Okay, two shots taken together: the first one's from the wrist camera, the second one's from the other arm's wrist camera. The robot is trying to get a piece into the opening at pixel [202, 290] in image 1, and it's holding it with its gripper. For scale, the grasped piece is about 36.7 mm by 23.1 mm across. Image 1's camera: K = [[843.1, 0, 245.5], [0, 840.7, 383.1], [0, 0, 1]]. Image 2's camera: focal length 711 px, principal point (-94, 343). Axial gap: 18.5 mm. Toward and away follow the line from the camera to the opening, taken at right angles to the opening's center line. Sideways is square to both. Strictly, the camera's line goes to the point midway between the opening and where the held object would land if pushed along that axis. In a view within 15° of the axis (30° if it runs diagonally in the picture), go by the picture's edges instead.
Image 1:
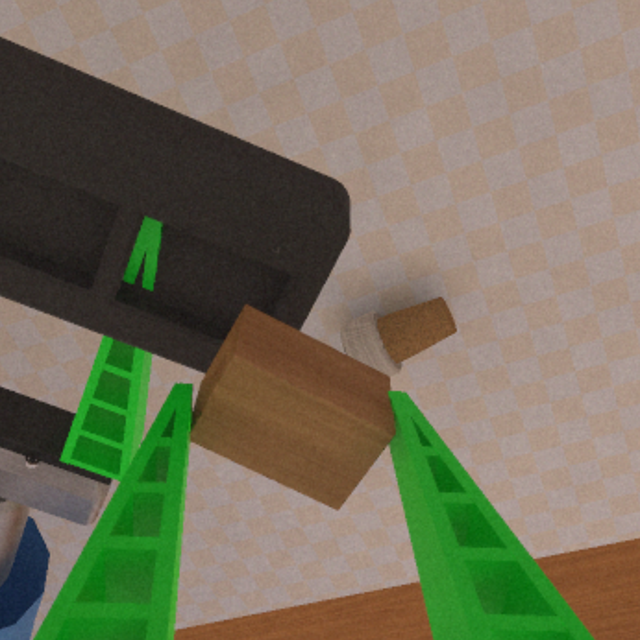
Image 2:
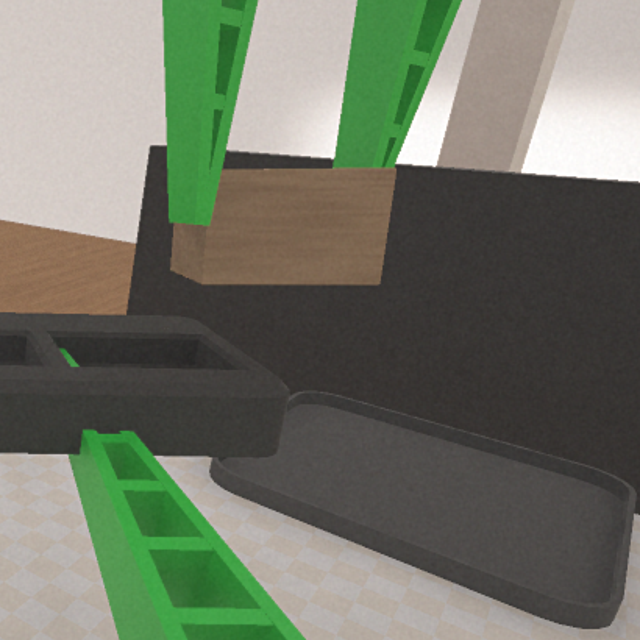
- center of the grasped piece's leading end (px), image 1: (293, 378)
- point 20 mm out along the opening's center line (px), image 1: (190, 334)
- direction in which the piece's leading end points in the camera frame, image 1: [0.09, -0.50, 0.86]
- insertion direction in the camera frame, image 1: [0.09, -0.58, 0.81]
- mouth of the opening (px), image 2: (141, 349)
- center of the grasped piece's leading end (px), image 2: (267, 277)
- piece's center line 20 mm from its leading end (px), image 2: (276, 188)
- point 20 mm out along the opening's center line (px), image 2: (152, 266)
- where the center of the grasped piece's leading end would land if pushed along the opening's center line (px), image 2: (252, 354)
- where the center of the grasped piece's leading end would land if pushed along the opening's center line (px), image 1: (297, 336)
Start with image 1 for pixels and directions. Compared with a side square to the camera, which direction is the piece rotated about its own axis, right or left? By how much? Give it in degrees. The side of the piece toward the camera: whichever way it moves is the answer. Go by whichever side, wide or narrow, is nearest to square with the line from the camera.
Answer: right, 24.3°
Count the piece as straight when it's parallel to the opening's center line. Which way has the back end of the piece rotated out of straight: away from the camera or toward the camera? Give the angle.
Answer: Toward the camera, 4.9°
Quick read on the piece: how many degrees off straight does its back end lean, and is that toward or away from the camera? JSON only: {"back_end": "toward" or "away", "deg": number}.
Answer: {"back_end": "toward", "deg": 4.9}
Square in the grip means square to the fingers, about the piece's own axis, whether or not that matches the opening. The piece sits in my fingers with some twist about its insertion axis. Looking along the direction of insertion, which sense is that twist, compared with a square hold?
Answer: Clockwise
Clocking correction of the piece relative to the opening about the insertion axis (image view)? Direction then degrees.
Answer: CCW 4.7 deg
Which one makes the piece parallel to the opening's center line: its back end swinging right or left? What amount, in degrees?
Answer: right, 0.9°
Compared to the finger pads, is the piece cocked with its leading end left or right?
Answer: right
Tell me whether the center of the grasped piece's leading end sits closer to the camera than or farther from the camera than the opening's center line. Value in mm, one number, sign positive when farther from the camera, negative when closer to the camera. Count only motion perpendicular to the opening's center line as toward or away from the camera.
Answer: 8
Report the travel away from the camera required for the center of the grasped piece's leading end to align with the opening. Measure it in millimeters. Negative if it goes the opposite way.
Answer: -8
